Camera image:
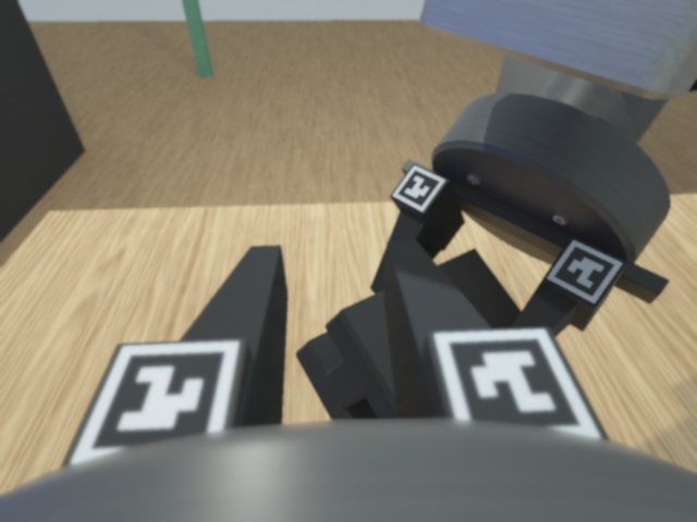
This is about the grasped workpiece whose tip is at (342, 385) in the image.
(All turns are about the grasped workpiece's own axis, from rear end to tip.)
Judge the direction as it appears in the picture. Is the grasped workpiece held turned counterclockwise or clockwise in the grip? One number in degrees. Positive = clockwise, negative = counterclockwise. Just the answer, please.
26.6
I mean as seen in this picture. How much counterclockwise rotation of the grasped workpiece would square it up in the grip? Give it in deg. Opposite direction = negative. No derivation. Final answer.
26.6
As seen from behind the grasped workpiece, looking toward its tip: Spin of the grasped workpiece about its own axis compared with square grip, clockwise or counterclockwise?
Counterclockwise
